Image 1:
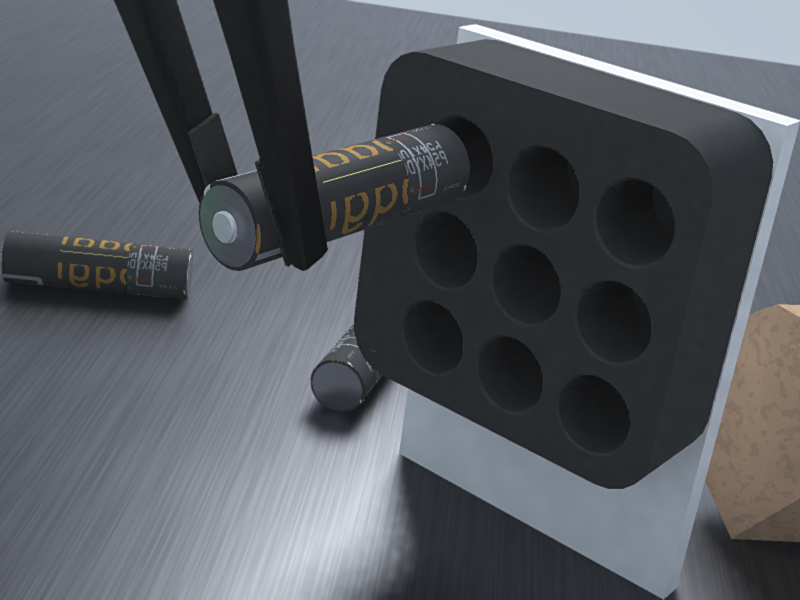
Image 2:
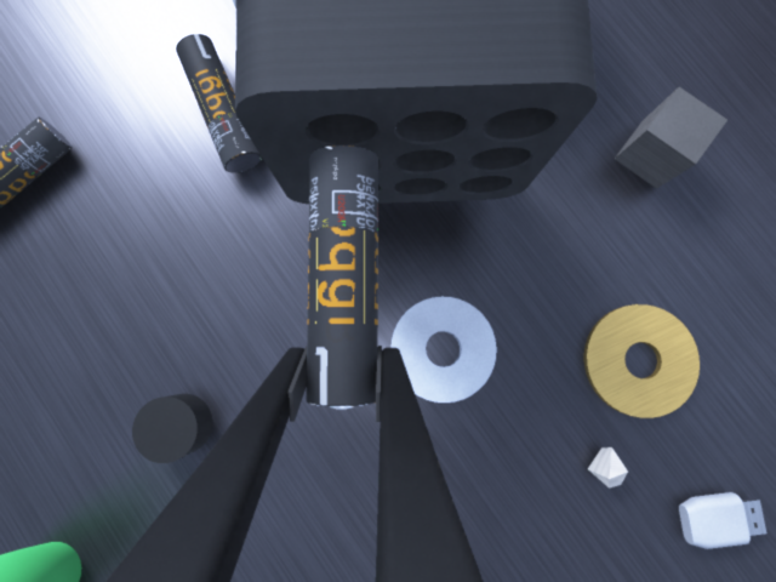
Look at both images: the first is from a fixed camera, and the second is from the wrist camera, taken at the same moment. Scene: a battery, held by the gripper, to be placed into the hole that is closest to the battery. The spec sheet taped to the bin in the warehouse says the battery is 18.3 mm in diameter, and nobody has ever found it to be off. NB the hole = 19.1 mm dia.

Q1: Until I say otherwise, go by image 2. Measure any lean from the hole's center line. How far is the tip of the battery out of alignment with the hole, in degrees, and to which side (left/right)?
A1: 2 degrees, right
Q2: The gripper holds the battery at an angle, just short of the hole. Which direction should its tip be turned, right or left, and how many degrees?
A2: Left, 2 degrees
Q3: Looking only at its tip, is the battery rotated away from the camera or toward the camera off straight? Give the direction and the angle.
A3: Toward the camera, 2°
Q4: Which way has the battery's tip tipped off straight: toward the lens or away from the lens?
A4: Toward the lens, by 2°.
